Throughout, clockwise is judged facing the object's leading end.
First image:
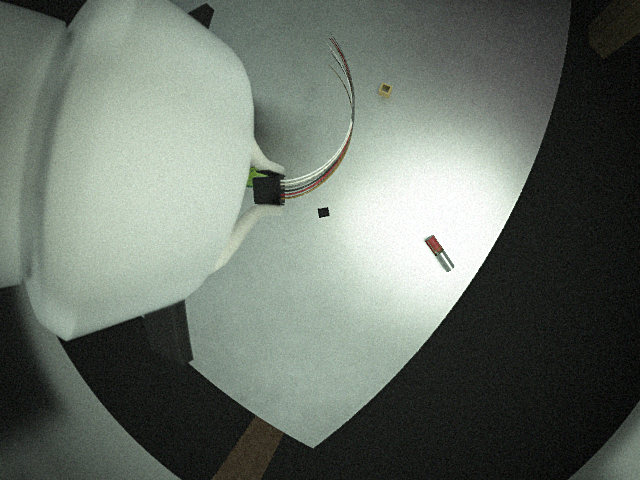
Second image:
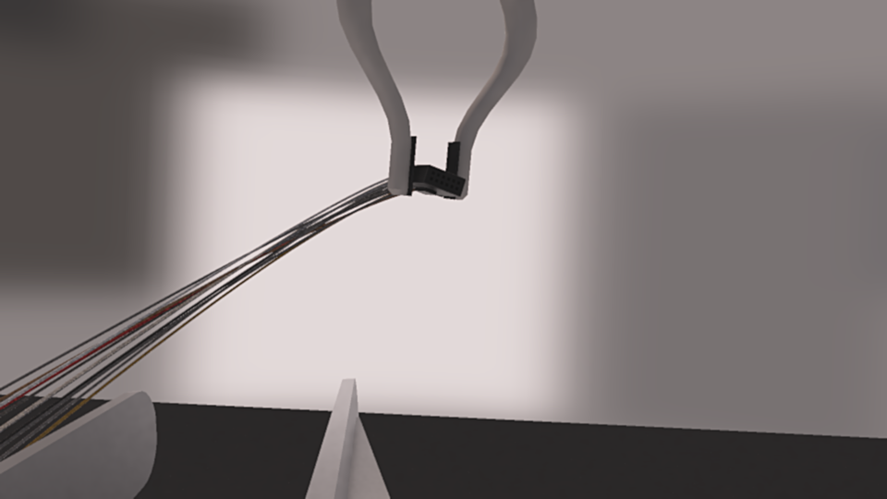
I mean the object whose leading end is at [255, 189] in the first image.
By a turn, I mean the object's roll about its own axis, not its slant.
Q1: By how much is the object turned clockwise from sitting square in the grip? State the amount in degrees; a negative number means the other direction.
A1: 14.5
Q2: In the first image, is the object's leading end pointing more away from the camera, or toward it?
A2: away
